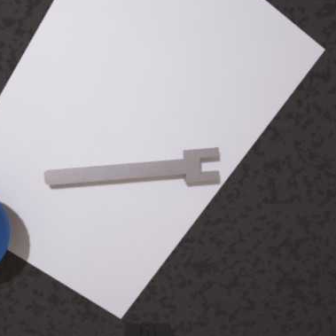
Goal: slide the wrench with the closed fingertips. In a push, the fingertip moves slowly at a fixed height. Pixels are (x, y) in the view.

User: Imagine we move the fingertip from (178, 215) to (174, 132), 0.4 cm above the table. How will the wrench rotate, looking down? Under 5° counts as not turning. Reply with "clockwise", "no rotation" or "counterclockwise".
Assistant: counterclockwise
